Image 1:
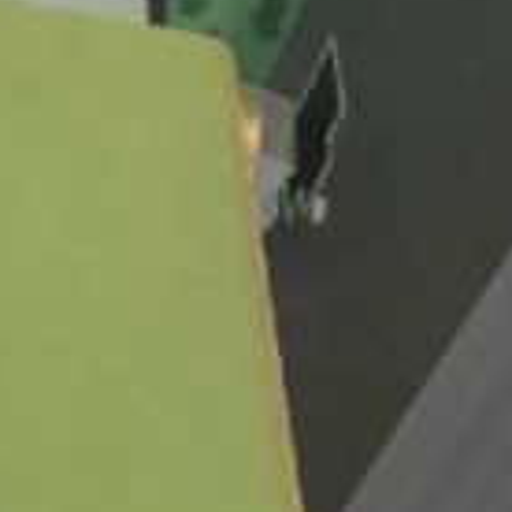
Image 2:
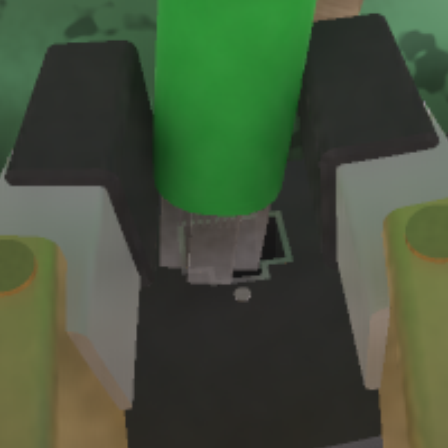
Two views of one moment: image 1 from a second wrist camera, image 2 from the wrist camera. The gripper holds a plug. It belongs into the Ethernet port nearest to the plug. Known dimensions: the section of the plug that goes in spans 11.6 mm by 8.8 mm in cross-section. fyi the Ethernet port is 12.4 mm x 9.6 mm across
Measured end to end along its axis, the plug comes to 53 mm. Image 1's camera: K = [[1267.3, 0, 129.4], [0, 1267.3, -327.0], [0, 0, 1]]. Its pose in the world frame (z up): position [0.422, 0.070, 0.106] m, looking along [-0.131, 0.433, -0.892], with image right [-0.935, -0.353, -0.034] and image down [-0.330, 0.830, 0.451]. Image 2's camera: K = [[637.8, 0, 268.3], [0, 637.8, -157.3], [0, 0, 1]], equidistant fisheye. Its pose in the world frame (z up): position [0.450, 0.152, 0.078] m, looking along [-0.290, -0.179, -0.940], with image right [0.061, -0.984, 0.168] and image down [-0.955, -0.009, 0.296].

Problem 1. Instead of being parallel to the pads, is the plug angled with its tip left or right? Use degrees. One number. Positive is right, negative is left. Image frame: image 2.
-11.3
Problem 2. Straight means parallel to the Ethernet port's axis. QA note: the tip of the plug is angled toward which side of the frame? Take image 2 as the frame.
Left
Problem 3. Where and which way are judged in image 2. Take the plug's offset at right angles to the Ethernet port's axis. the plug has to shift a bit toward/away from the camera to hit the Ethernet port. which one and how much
away, 3.2 mm
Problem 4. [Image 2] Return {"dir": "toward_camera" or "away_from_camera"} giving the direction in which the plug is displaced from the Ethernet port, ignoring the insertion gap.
{"dir": "toward_camera"}
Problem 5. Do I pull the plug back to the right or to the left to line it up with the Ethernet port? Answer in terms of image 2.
right
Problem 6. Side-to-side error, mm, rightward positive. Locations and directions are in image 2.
-3.2 mm
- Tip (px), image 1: (264, 173)
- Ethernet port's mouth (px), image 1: (310, 126)
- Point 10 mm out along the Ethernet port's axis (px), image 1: (199, 99)
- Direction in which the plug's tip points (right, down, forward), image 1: [0.91, 0.38, 0.15]
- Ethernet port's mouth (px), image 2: (233, 242)
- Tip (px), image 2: (208, 249)
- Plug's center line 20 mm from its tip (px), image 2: (220, 136)
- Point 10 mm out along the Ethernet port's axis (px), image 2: (229, 194)
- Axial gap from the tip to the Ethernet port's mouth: 3.2 mm
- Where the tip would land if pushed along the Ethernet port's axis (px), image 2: (209, 263)
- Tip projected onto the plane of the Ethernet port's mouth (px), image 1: (300, 182)
